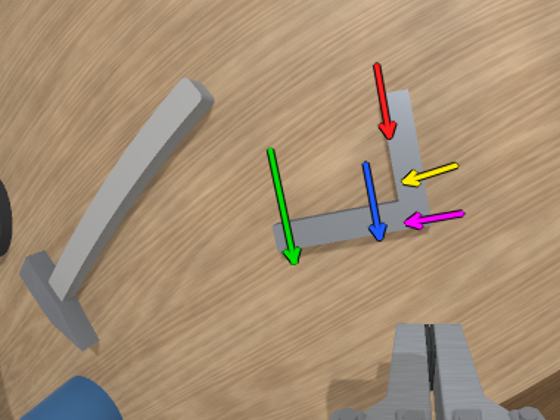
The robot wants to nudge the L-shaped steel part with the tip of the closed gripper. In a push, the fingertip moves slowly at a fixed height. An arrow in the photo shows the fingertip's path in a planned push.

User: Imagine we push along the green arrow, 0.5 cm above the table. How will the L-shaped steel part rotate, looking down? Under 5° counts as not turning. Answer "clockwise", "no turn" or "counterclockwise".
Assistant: counterclockwise
